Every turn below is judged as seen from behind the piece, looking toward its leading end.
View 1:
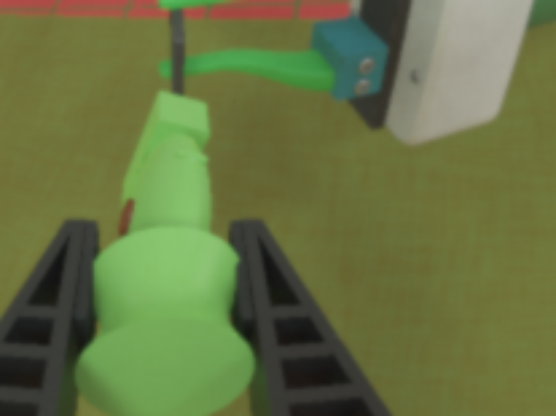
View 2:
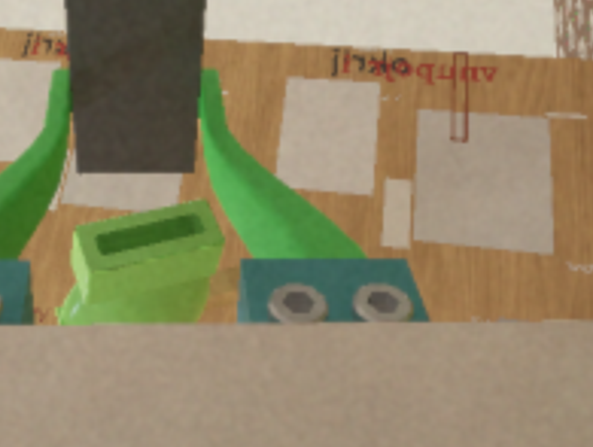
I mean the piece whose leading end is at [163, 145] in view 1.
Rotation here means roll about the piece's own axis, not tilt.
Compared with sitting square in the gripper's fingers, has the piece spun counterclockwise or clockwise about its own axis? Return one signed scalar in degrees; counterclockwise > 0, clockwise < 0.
-18

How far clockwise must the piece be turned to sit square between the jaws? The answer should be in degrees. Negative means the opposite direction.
-18

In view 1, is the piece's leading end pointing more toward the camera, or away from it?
away
